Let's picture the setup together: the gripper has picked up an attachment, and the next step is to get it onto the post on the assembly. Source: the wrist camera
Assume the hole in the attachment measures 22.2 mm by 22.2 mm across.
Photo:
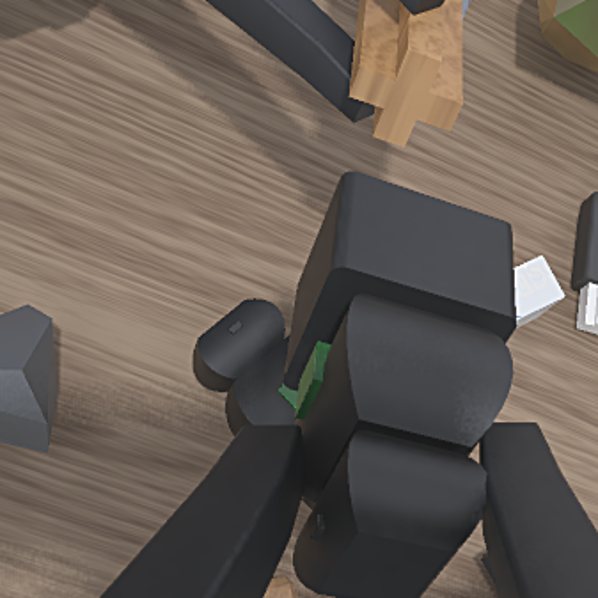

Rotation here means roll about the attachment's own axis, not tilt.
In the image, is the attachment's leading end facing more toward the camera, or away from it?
away
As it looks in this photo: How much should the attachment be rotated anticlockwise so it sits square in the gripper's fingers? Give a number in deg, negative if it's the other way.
+23
